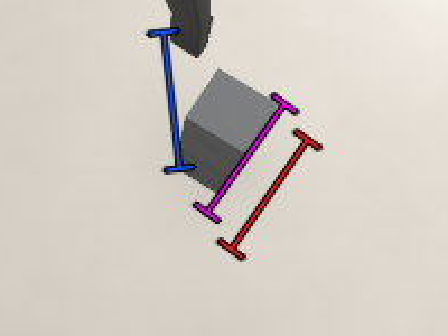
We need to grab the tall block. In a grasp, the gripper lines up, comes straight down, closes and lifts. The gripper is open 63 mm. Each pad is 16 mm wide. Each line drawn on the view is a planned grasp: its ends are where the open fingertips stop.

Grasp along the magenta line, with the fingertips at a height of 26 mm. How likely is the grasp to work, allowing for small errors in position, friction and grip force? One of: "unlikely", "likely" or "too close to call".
likely
